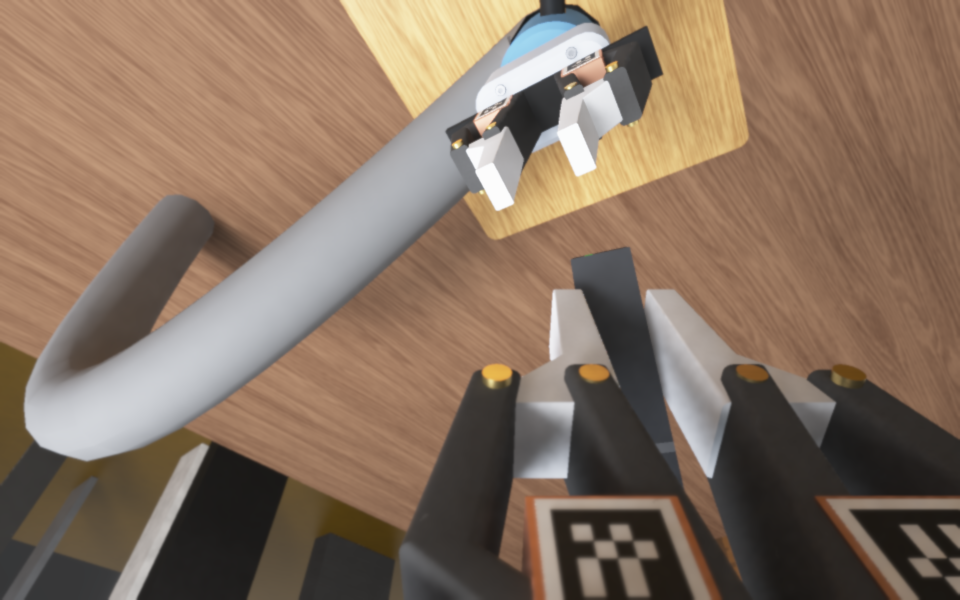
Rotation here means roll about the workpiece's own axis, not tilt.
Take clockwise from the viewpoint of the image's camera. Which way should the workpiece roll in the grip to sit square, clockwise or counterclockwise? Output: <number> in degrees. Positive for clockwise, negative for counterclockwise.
+19
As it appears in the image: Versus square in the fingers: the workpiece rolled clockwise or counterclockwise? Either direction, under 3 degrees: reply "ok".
Counterclockwise
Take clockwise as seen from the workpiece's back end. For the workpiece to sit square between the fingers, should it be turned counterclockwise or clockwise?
Clockwise
